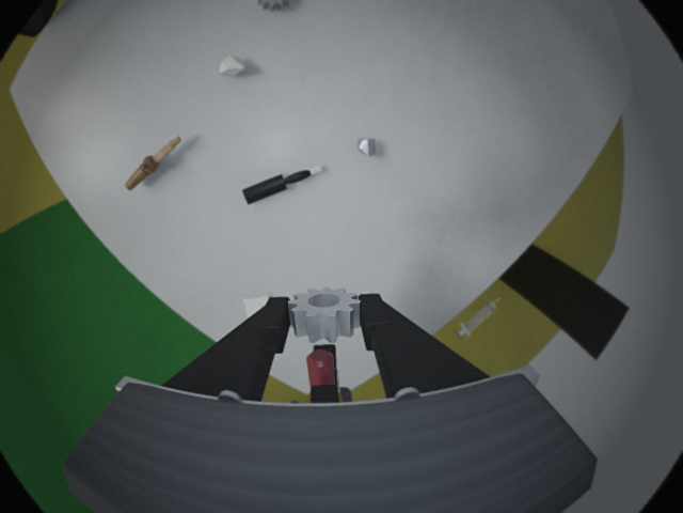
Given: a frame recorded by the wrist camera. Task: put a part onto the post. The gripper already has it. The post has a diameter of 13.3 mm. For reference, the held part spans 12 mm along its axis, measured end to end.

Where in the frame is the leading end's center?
[325, 324]

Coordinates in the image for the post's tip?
[319, 355]

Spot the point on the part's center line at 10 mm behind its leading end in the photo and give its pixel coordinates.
[324, 304]

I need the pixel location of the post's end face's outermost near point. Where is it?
[320, 360]

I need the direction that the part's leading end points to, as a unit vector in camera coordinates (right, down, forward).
[0.03, 0.97, 0.25]

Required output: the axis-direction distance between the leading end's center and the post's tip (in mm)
17.6

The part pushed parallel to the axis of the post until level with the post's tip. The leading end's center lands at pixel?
[327, 355]
